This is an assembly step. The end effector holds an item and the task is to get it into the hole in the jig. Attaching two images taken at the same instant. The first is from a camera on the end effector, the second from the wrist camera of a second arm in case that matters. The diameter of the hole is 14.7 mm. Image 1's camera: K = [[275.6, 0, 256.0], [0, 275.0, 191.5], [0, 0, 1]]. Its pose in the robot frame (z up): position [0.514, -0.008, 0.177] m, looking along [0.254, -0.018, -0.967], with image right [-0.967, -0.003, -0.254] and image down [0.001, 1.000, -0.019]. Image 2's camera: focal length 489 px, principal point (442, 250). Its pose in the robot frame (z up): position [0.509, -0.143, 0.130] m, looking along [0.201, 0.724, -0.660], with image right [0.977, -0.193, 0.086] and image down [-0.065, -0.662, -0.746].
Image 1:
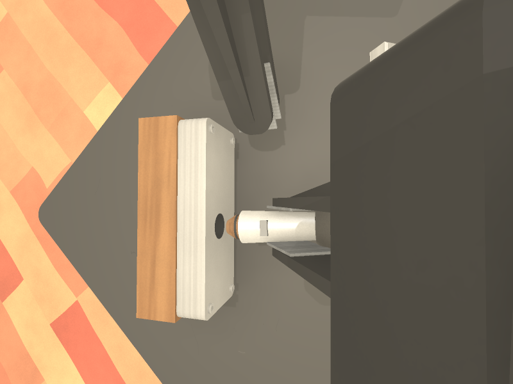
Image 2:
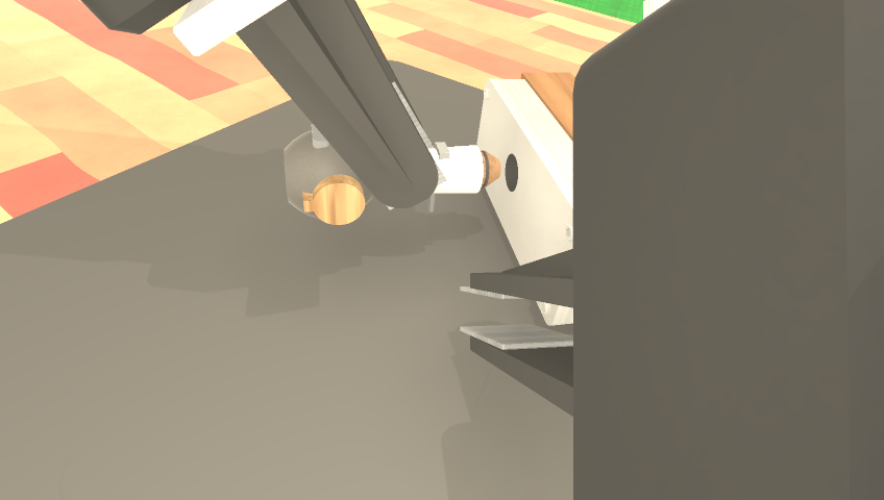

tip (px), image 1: (228, 226)
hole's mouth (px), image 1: (219, 226)
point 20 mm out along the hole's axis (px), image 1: (253, 227)
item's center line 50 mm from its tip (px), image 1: (320, 226)
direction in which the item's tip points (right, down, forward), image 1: [-0.96, 0.04, 0.28]
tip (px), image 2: (497, 168)
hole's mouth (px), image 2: (511, 172)
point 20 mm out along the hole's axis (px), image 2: (461, 174)
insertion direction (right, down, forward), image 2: [0.98, -0.06, 0.20]
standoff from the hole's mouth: 6 mm
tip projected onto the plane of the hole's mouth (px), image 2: (512, 168)
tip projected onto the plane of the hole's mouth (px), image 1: (218, 226)
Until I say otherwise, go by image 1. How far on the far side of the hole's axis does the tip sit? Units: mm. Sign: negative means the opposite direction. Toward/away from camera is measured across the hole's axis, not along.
-2
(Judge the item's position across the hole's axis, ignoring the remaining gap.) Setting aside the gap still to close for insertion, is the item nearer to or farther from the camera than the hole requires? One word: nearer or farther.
nearer
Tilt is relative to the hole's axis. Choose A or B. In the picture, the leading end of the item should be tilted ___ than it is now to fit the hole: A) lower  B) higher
B
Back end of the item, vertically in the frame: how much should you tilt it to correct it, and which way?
2.2°, down
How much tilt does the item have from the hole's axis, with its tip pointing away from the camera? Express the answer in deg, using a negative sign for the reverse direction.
1.7
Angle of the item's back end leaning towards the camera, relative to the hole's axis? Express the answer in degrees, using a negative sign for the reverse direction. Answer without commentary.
1.7
